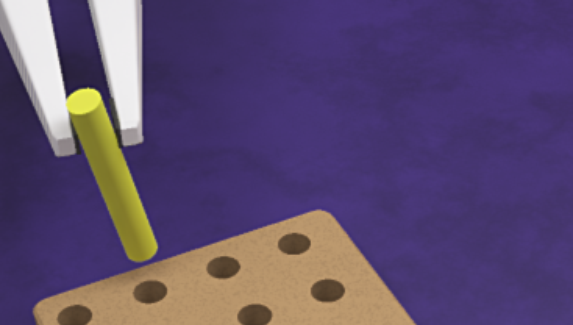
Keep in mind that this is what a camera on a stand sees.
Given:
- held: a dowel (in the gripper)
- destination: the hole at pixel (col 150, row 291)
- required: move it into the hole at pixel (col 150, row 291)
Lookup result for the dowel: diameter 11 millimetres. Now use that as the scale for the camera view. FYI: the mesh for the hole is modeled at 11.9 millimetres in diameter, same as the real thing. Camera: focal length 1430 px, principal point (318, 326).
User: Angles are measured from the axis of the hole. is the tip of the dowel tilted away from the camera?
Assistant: yes
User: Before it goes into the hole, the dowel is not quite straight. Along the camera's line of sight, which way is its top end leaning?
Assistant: Toward the camera
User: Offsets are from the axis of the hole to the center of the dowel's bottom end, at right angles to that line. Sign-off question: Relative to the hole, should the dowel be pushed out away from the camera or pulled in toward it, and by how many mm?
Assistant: In toward the camera, 10.8 mm
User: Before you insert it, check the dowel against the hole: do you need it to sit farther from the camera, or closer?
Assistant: Closer
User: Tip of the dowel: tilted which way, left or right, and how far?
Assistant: 9° to the right
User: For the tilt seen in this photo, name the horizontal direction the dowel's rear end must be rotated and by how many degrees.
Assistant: Right, 9°
